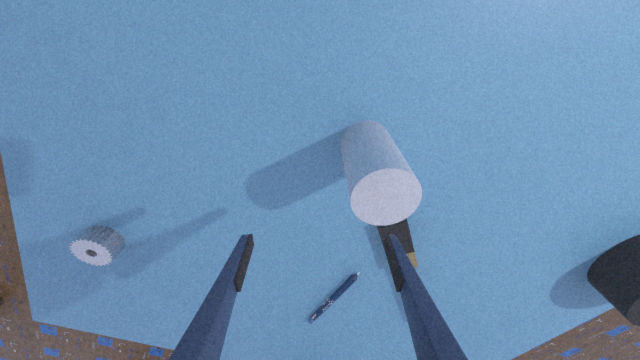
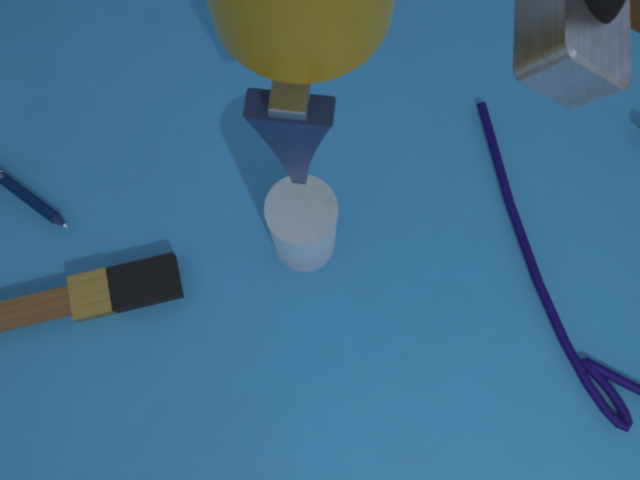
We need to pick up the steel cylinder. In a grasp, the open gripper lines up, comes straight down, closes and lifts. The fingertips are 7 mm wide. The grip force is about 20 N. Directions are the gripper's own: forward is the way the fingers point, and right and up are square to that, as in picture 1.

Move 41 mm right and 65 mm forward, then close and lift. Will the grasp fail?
No

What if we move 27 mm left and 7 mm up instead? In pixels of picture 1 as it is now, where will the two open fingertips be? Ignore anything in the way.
(193, 228) and (328, 228)

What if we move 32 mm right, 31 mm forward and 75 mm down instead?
(319, 280) and (403, 280)
